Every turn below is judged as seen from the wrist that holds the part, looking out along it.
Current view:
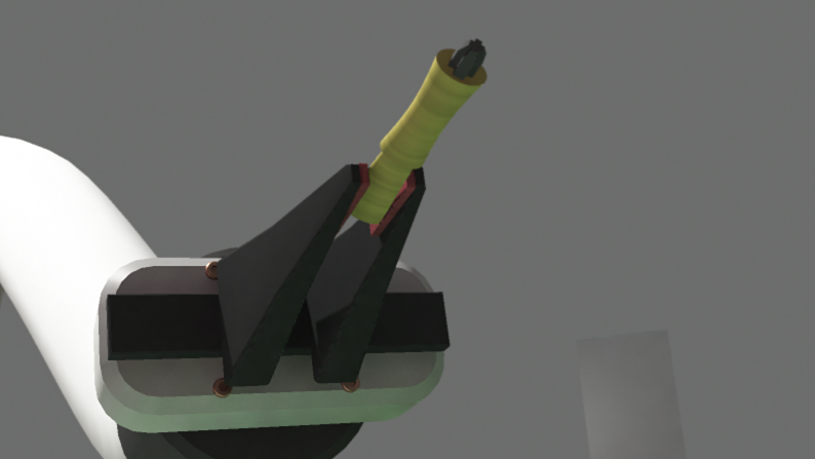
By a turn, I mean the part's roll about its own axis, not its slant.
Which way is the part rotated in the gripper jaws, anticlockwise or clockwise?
anticlockwise

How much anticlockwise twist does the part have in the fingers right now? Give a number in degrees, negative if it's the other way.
27
